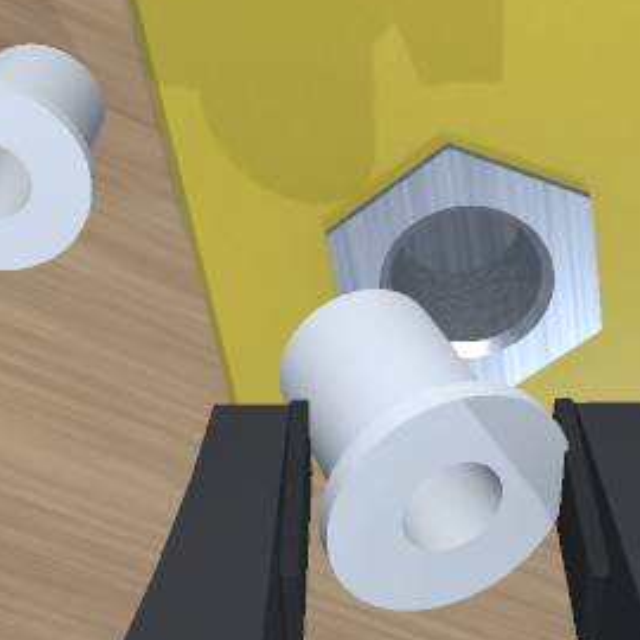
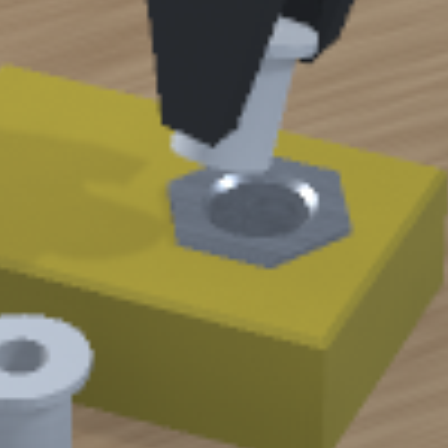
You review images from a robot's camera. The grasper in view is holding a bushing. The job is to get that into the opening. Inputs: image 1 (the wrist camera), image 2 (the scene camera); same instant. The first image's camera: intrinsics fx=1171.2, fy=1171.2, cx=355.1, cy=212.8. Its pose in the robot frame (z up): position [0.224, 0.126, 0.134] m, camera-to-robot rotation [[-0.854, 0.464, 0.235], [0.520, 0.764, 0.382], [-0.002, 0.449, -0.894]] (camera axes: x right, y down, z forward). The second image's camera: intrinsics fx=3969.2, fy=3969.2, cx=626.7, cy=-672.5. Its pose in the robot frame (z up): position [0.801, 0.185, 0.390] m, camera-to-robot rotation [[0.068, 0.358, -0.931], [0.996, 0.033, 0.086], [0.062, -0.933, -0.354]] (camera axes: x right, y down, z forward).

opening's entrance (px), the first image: (466, 284)
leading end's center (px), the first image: (358, 361)
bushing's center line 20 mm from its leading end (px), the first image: (444, 494)
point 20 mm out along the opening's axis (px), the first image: (484, 392)
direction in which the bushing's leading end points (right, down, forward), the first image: [-0.35, -0.44, 0.83]
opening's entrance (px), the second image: (259, 204)
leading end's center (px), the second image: (220, 155)
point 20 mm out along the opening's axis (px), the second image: (262, 97)
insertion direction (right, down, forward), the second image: [-0.06, 0.93, 0.35]
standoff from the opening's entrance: 15.5 mm
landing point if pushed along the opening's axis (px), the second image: (218, 238)
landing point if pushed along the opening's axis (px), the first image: (358, 281)
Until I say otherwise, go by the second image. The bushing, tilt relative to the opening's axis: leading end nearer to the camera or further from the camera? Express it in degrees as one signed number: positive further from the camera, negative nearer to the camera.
-17
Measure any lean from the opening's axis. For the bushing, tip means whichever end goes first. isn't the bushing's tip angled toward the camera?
yes
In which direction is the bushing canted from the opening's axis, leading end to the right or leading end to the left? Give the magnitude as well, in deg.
left, 12°
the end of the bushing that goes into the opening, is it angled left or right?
left
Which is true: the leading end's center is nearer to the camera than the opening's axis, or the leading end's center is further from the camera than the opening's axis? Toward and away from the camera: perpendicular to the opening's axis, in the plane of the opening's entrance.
nearer
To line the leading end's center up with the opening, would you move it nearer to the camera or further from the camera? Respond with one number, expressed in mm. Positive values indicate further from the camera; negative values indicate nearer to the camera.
9.8
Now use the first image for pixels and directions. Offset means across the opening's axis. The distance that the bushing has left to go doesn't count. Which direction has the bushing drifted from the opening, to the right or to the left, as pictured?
It has drifted to the left.
